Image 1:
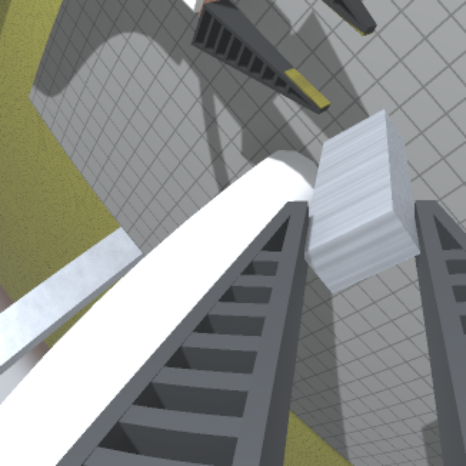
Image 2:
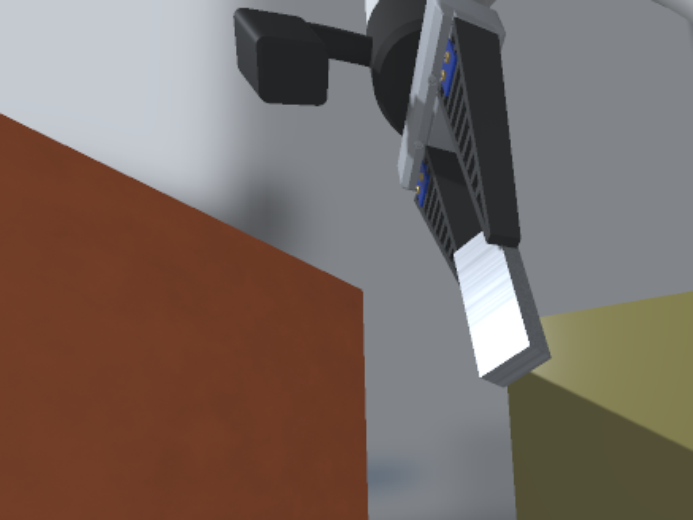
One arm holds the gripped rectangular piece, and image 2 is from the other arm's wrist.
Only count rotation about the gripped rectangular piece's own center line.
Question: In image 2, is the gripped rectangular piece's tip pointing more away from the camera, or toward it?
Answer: Toward
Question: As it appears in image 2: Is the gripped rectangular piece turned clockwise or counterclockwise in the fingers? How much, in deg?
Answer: Clockwise, 30°
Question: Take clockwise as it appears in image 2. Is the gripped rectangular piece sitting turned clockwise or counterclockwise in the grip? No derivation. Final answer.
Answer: Clockwise
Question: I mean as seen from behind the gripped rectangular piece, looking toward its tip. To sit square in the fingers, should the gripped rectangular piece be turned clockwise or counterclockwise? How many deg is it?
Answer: Clockwise, 30°
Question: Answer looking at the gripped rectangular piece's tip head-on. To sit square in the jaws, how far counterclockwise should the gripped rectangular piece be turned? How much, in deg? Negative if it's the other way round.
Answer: +30
